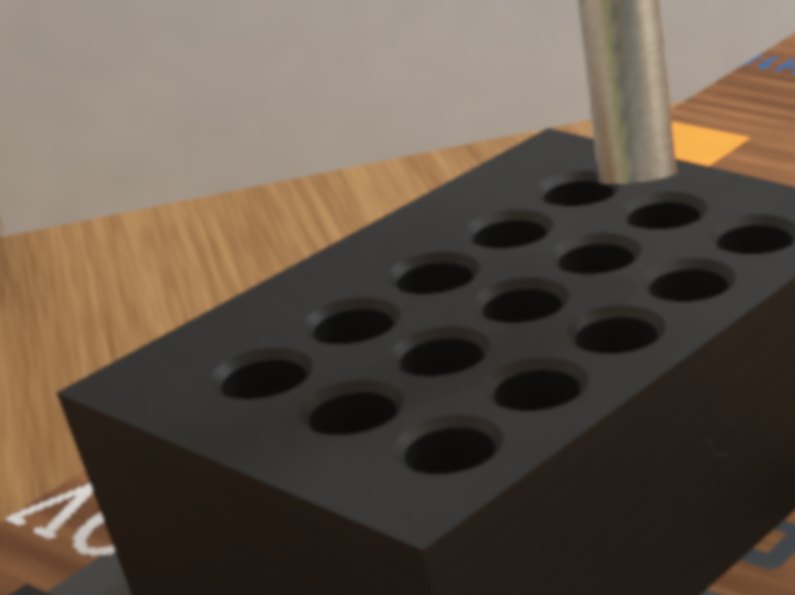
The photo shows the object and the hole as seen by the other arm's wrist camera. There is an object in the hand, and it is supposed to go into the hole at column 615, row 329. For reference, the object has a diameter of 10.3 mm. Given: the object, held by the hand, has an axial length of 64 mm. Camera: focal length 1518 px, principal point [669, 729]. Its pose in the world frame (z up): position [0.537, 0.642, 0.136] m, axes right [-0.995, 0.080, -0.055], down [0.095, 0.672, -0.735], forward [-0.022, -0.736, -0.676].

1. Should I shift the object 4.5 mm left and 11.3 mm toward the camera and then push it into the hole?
Not yet. Swing the object's top 2 degrees right and 15 degrees toward the camera, pivoting on its tip. Then make that move, and push it straight in.
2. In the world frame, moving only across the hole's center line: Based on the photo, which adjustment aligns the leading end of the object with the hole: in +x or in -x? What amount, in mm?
4.8 mm +x
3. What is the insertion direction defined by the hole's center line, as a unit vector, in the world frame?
[0.00, 0.00, -1.00]
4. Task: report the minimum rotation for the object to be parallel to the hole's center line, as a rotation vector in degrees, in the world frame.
[-15, -2, 0]
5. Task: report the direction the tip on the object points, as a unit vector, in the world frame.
[-0.04, 0.26, -0.96]
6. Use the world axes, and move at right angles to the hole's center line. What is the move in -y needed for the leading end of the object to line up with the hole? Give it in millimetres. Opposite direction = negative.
-11.2
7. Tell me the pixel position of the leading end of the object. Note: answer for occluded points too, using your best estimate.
[637, 176]
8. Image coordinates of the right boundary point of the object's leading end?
[676, 171]
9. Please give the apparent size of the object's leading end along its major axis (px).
78
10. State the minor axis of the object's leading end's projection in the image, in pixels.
11
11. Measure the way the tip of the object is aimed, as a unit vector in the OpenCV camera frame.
[0.11, 0.88, 0.46]
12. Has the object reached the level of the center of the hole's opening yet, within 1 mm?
no
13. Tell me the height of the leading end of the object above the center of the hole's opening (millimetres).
15.6
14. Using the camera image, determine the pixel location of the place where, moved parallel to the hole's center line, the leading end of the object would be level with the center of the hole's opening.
[645, 287]
